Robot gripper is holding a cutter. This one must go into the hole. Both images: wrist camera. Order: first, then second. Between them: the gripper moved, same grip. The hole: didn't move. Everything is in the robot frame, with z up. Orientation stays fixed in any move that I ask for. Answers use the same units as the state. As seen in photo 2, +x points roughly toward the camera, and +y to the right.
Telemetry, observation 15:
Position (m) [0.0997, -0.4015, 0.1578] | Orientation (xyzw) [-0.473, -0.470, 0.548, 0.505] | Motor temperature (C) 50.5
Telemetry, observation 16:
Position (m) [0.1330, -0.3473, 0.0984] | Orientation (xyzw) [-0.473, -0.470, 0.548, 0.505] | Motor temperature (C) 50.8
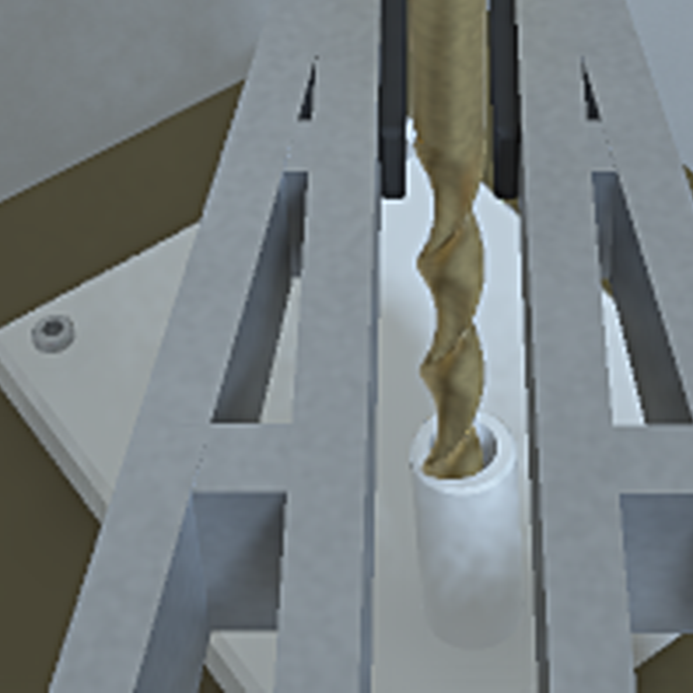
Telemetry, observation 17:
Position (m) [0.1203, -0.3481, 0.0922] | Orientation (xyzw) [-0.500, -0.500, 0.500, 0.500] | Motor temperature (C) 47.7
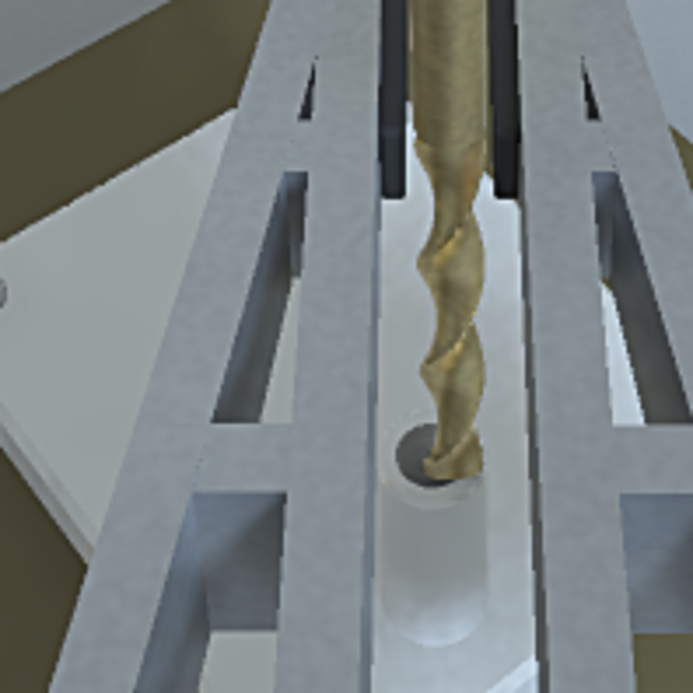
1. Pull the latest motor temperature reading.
47.7 C
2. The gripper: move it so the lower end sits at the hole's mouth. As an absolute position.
[0.1185, -0.3497, 0.0911]
